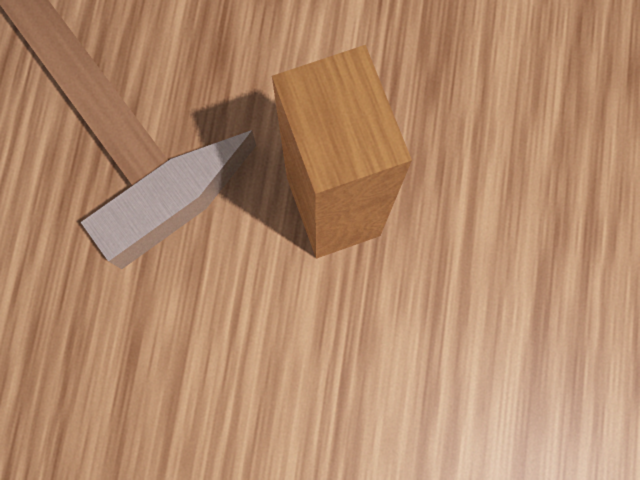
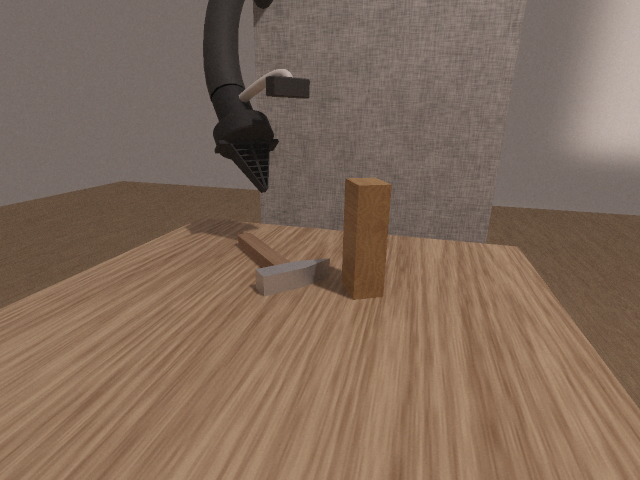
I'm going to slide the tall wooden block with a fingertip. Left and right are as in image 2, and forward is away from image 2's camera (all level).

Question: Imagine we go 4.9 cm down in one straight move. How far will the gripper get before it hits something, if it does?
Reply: All the way
